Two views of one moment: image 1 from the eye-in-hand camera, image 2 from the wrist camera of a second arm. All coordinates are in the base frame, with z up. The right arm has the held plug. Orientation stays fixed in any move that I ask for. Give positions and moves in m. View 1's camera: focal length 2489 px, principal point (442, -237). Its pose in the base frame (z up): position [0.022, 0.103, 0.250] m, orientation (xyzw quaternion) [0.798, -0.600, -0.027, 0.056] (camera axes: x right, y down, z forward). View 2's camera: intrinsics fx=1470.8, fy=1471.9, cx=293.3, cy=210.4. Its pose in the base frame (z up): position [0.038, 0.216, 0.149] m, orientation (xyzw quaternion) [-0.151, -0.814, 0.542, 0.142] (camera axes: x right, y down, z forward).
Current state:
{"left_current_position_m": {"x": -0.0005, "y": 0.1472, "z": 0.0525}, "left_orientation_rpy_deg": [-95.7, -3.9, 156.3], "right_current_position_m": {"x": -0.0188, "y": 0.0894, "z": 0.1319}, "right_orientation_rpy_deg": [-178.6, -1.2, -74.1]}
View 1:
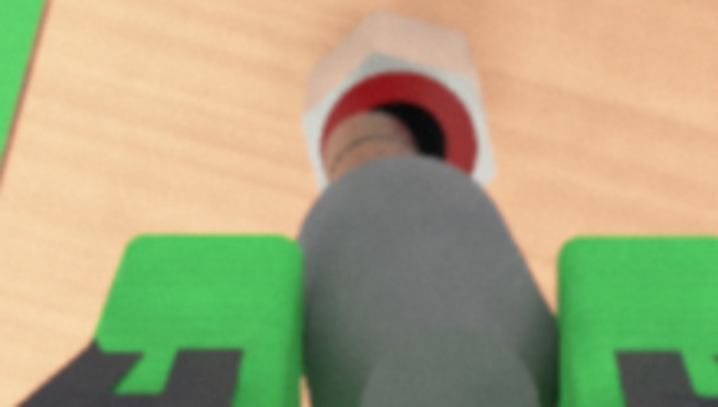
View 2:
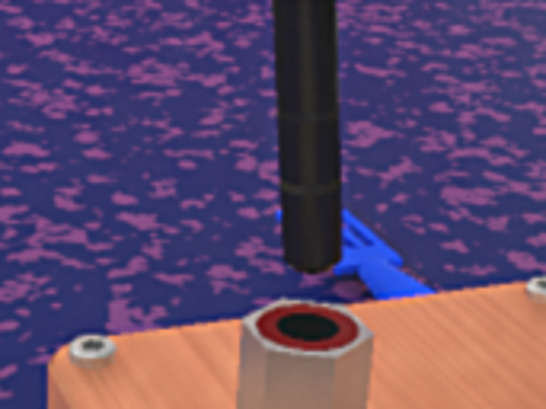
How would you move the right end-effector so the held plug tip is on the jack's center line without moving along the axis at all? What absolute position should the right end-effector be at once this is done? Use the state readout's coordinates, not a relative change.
{"x": -0.0199, "y": 0.0870, "z": 0.1319}
